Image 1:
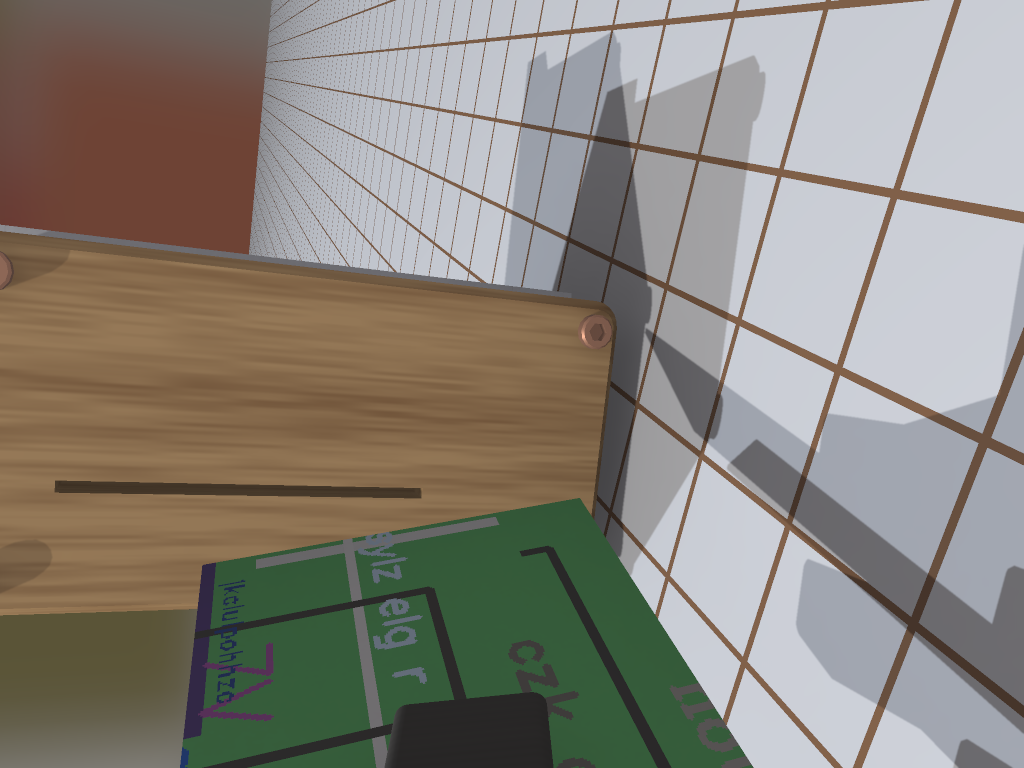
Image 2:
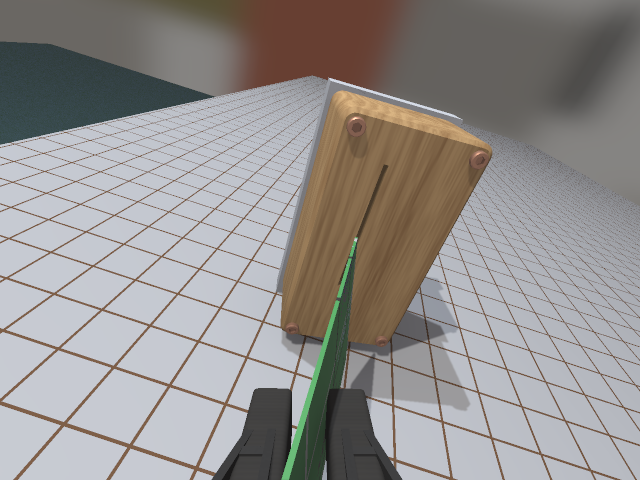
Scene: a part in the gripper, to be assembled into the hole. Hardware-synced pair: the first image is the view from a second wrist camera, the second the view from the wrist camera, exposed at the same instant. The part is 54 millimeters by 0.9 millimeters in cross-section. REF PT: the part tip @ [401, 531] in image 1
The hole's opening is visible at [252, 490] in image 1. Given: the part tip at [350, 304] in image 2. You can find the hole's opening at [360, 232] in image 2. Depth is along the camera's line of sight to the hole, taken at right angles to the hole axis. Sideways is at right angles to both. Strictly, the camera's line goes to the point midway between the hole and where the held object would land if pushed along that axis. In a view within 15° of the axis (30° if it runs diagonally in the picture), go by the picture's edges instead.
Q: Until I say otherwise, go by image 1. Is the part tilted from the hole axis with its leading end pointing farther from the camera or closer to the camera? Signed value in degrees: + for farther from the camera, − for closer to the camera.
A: -13
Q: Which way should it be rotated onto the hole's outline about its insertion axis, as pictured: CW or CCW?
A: CW
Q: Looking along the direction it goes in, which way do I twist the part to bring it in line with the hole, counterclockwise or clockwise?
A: Twist it 14° clockwise.
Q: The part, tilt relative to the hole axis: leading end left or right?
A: Right
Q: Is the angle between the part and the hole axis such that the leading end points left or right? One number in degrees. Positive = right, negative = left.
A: 11
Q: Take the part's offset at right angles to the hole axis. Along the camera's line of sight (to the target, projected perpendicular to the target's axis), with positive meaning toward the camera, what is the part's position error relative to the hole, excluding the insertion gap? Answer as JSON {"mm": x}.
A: {"mm": -11}
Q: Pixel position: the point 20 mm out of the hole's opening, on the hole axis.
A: [262, 526]
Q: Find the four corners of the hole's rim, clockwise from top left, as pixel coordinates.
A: [59, 480], [419, 488], [418, 498], [58, 492]
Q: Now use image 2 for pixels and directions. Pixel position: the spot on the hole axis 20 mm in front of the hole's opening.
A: [369, 263]
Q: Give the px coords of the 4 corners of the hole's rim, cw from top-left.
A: [383, 165], [388, 167], [341, 285], [337, 284]
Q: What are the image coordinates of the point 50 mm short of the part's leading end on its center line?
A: [319, 435]
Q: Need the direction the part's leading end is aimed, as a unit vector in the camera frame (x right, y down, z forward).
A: [0.22, -0.42, 0.88]
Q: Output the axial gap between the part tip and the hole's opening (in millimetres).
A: 20 mm
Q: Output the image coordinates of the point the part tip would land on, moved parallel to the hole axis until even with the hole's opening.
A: [343, 270]
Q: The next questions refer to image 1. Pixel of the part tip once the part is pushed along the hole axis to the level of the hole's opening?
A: [373, 496]
